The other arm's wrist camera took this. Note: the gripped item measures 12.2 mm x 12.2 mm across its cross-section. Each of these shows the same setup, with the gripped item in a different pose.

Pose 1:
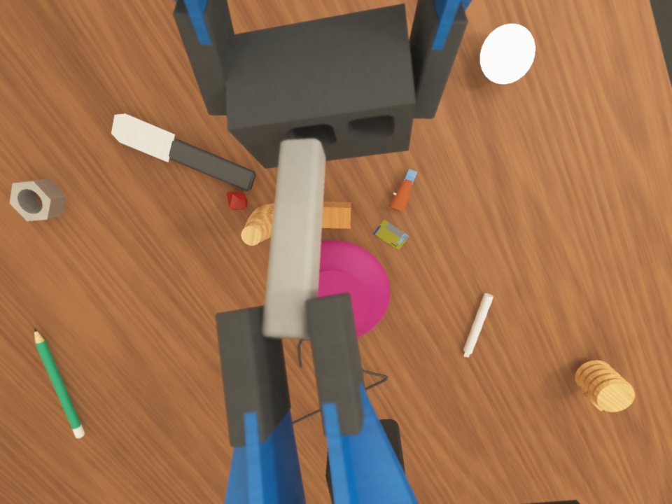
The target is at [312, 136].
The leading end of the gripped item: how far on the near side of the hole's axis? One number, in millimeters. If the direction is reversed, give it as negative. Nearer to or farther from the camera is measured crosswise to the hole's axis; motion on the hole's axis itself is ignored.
-0.2
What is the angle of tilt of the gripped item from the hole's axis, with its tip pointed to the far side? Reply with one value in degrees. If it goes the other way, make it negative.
9
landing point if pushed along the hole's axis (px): [303, 137]

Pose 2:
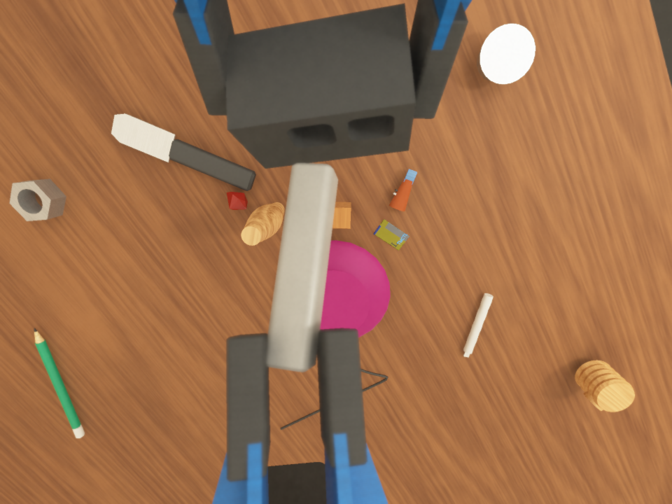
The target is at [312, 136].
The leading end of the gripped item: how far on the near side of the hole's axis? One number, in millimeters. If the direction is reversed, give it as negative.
2.3
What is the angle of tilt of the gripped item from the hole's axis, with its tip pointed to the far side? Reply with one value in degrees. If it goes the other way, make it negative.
1
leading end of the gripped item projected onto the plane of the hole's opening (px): [313, 133]

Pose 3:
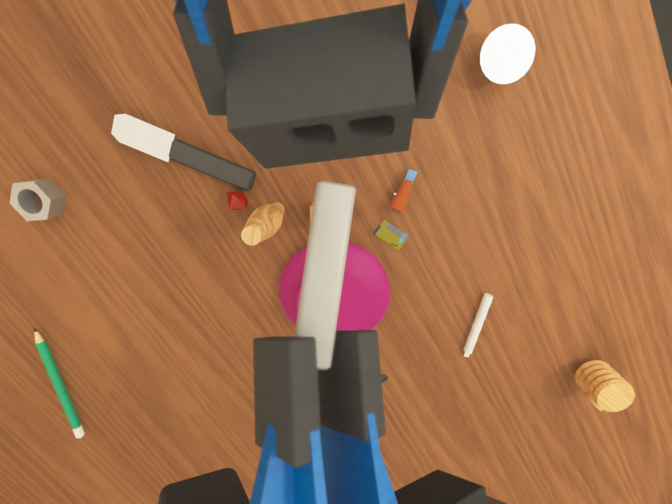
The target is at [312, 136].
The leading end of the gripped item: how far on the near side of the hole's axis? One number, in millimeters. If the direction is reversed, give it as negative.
-5.1
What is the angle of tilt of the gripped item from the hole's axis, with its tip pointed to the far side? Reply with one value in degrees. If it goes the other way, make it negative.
-7
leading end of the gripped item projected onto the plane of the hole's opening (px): [332, 142]

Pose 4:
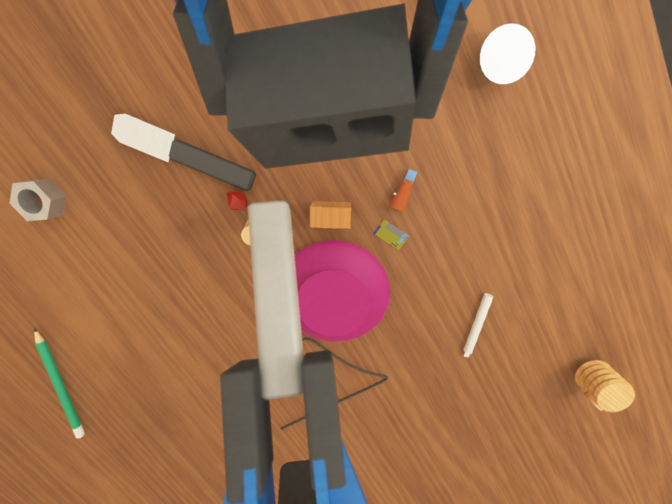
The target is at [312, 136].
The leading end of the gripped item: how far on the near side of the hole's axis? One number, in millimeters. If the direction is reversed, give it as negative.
-6.7
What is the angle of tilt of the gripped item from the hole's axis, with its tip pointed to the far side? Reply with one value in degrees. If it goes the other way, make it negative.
1
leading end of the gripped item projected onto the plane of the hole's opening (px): [266, 147]

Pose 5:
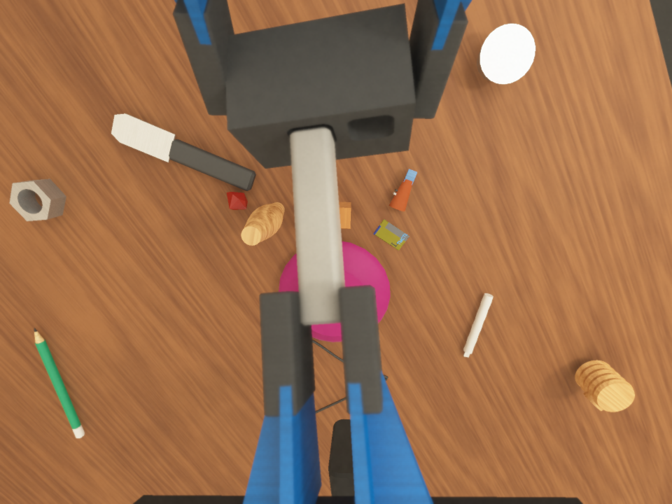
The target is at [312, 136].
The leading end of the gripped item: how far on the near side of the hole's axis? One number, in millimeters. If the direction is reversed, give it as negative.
0.0
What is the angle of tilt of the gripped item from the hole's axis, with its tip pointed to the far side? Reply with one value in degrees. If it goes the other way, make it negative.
0
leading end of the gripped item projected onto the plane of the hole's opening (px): [312, 136]

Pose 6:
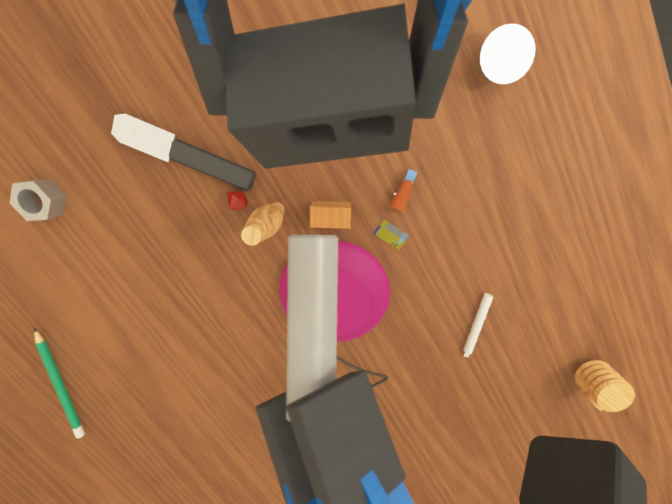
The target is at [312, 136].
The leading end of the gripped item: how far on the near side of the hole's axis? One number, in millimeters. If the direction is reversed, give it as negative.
-1.7
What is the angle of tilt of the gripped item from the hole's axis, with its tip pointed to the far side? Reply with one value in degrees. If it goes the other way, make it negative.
-10
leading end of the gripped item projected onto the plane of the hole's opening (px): [307, 139]

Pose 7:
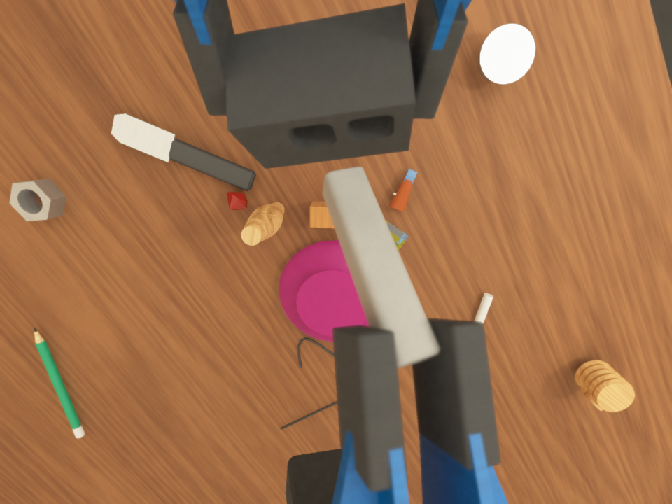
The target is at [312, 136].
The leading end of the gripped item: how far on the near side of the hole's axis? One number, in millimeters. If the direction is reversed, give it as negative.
-1.0
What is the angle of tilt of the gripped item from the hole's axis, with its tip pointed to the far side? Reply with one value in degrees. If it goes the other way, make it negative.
16
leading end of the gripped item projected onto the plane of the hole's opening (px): [338, 136]

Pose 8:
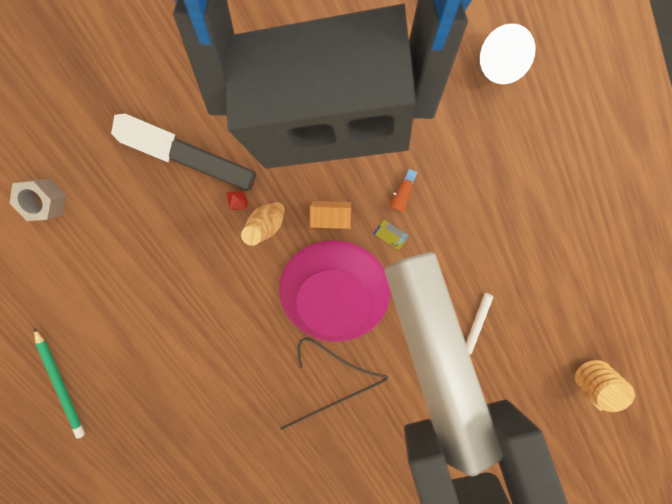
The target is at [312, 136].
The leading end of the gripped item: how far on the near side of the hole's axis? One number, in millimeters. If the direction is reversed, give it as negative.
0.1
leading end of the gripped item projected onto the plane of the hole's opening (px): [395, 127]
